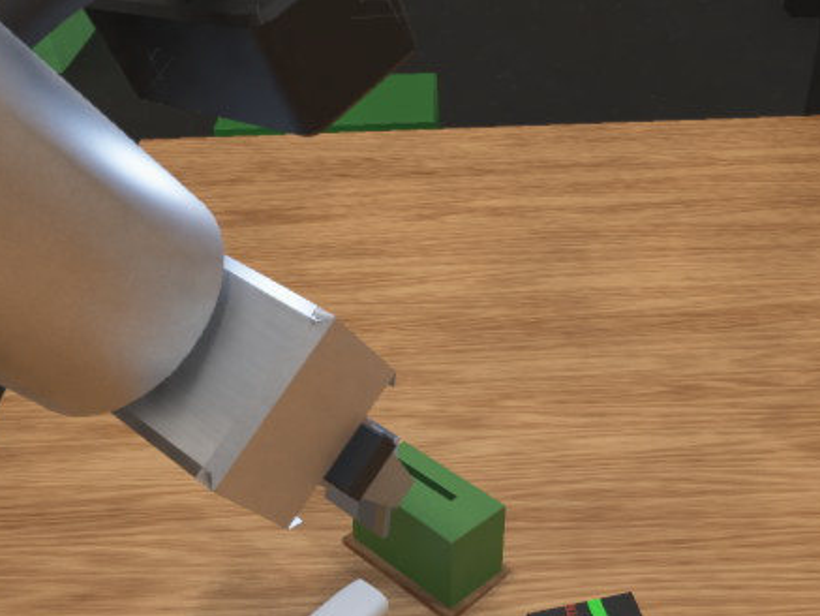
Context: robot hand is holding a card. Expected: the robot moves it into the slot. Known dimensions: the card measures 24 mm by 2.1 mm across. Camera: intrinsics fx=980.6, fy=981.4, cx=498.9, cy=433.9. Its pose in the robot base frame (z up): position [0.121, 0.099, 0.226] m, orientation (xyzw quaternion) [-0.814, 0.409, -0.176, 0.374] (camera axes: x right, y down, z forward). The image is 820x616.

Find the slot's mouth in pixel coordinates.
(424,479)
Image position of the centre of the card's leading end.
(355,517)
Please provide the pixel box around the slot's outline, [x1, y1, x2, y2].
[391, 458, 457, 501]
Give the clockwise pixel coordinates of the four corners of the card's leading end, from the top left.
(324,498), (330,495), (388,536), (382,539)
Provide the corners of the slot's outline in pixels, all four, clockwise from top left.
(391,462), (398,458), (457,496), (450,501)
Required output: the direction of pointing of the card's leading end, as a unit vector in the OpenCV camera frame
[-0.15, 0.85, 0.50]
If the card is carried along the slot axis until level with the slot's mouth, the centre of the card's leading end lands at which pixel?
(355,517)
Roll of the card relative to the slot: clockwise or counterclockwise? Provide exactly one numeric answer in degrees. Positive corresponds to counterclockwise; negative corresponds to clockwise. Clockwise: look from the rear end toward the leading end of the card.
1
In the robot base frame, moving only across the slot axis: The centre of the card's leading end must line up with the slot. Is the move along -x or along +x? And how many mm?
24.8 mm +x
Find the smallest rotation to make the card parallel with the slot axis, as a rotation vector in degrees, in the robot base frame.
[-1, -9, 0]
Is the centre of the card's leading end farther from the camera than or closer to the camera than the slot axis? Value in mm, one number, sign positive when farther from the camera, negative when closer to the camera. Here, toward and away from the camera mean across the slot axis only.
-15.7
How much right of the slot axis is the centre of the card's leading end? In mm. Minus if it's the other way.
-19.7
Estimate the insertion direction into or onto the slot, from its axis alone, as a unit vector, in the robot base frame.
[-0.09, 0.01, -1.00]
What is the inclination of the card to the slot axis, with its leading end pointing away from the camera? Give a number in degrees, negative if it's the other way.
-6
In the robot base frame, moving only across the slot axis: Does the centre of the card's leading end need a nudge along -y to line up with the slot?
yes
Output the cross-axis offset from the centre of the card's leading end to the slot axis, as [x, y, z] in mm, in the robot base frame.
[24.8, -3.6, -2.4]
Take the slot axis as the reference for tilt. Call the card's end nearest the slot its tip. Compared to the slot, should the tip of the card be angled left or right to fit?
Right.
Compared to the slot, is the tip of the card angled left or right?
Left.
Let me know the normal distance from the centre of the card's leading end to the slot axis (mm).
25.2
